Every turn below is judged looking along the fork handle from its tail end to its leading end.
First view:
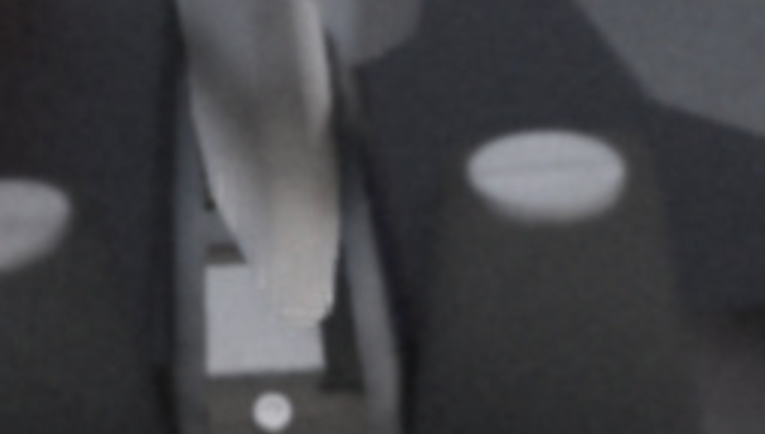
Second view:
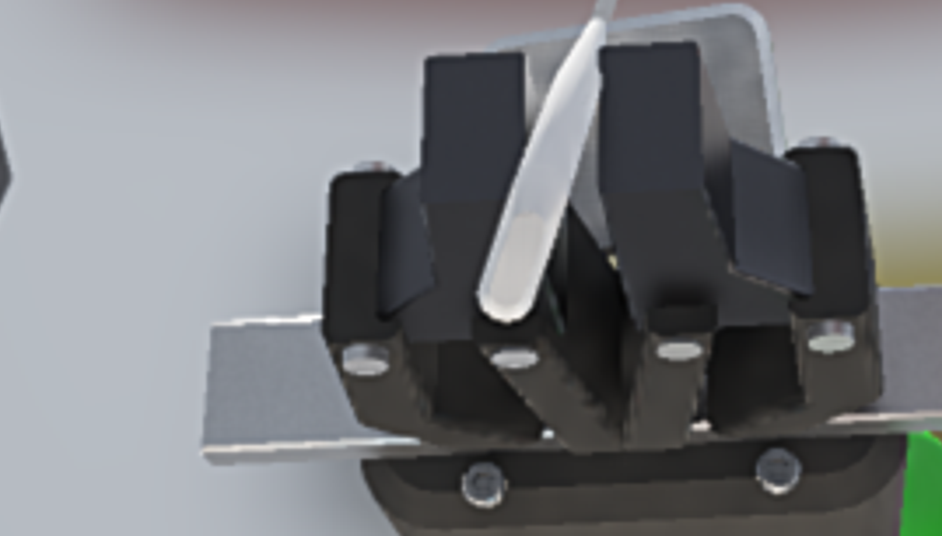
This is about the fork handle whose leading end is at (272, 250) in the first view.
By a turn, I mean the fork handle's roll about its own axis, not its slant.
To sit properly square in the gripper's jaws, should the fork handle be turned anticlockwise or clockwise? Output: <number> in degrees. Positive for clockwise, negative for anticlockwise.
22.5
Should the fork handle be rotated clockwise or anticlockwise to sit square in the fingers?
clockwise
